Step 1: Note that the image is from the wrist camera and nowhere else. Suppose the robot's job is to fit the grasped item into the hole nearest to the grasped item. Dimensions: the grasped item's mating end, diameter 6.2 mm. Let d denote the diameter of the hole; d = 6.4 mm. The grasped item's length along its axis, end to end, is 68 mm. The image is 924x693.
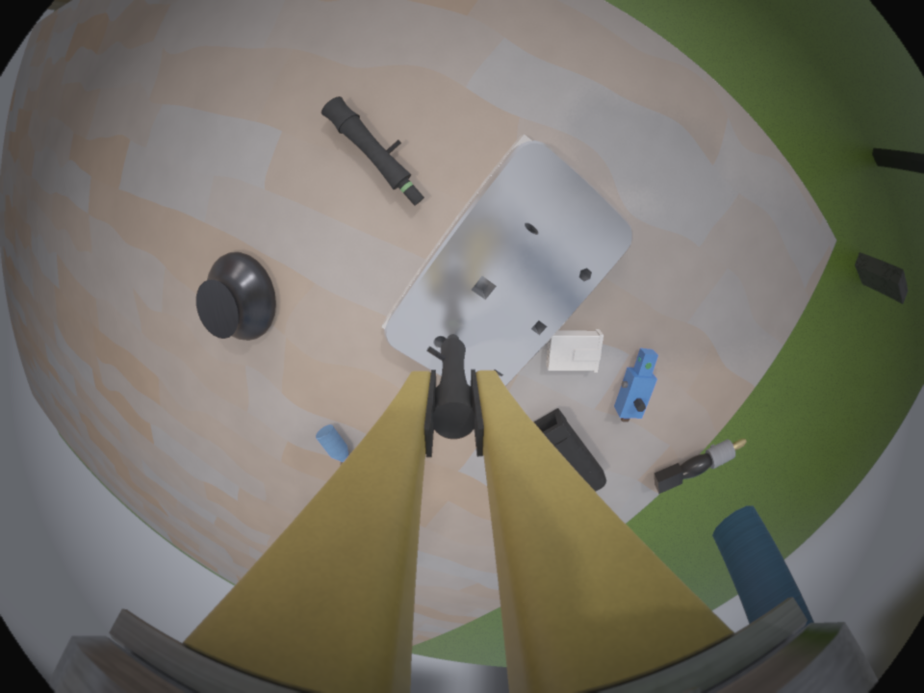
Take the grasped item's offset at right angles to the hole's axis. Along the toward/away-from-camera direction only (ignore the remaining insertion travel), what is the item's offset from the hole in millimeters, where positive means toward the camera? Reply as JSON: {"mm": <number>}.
{"mm": 1.7}
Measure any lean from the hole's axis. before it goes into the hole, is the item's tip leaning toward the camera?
no
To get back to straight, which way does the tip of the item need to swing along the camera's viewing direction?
Toward the camera
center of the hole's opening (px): (440, 342)
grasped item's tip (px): (453, 340)
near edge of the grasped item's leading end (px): (453, 333)
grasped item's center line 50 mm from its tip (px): (453, 391)
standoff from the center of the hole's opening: 0.6 mm
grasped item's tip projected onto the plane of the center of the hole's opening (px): (453, 339)
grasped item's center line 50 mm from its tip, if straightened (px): (453, 408)
